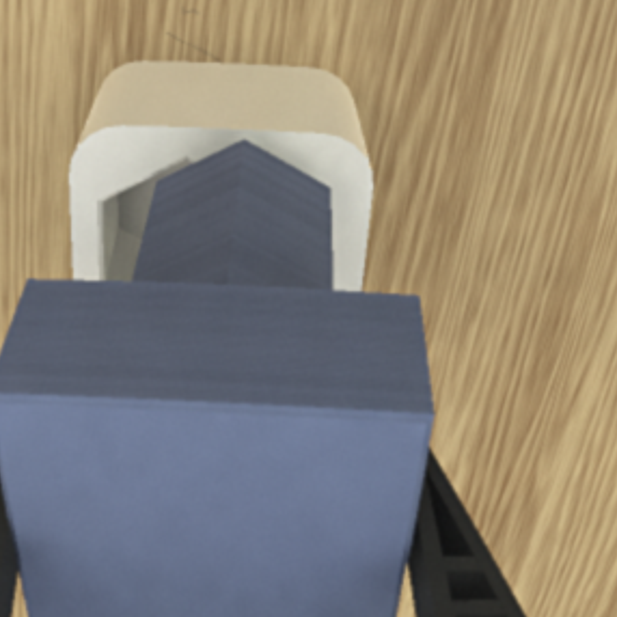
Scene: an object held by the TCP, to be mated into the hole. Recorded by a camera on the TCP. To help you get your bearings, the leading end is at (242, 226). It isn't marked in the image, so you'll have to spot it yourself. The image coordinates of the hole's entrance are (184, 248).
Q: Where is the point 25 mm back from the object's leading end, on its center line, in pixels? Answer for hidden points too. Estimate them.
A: (235, 291)

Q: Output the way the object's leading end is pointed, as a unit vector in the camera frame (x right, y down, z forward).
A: [0.07, -0.70, 0.71]

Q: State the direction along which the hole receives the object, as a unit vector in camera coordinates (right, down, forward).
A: [0.03, -0.64, 0.77]

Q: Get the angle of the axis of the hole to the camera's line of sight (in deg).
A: 27

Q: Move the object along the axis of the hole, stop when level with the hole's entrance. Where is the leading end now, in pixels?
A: (243, 204)

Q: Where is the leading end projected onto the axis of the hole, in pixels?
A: (181, 272)

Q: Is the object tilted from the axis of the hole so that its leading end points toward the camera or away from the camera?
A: toward

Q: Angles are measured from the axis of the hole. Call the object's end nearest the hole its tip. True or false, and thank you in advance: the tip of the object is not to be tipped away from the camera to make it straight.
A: False

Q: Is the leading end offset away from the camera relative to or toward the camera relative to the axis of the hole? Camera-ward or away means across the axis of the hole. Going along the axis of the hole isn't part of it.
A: toward

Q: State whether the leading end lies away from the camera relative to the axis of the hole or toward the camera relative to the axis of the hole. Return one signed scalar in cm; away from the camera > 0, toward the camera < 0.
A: -1.2

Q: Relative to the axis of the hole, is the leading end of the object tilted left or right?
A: right

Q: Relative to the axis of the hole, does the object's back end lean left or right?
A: left

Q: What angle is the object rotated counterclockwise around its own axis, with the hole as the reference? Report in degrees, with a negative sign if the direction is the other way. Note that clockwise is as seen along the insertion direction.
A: 1

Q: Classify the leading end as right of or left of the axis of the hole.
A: right

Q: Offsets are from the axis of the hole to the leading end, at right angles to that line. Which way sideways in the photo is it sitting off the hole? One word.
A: right

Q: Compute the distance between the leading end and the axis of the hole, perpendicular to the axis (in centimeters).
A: 1.7
